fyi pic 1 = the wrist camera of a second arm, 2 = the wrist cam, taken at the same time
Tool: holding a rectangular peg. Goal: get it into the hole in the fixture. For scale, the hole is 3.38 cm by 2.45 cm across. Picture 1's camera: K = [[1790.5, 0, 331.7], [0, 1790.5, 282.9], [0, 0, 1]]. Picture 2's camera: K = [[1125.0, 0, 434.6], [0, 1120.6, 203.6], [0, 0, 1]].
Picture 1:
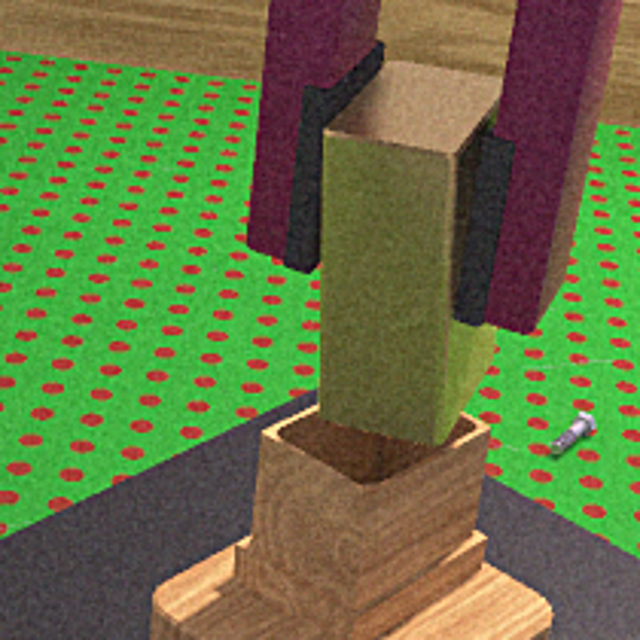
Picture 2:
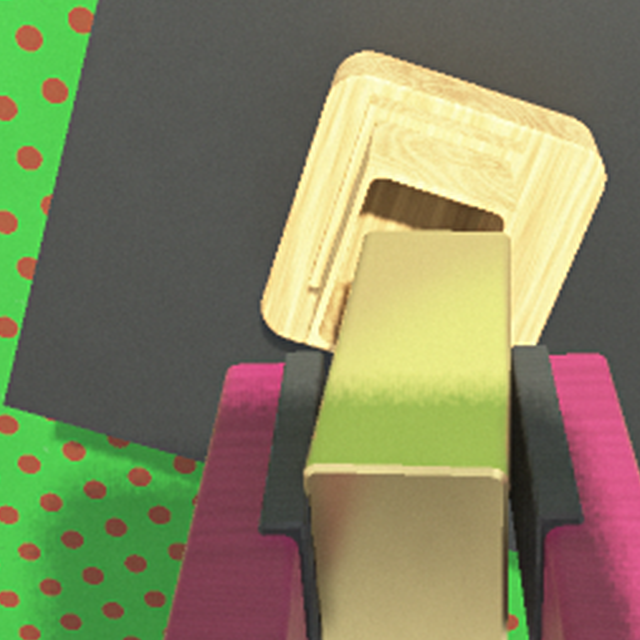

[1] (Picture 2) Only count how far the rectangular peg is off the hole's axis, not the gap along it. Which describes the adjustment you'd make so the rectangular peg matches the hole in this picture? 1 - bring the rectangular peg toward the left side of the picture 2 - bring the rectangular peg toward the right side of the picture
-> 1
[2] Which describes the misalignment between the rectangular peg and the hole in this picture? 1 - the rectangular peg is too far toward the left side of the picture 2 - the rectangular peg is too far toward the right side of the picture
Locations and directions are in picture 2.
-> 2
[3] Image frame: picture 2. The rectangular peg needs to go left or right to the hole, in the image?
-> Left
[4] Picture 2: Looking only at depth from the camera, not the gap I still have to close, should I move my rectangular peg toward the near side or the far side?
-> Toward the near side.
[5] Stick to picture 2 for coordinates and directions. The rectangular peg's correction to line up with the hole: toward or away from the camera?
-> Toward
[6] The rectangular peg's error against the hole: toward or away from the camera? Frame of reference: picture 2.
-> Away
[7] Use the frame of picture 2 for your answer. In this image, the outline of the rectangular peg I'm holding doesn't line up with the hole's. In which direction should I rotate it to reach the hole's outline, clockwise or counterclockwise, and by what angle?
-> Clockwise, 20.2°.
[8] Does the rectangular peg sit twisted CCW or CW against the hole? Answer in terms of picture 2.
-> It sits twisted 20.2° CCW.
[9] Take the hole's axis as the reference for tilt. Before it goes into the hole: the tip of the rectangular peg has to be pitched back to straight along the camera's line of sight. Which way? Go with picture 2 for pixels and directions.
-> Away from the lens
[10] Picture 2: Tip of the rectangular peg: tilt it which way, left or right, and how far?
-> 3.2° to the left
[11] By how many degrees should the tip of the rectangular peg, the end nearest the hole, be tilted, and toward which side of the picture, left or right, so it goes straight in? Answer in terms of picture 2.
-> 3.2° to the left
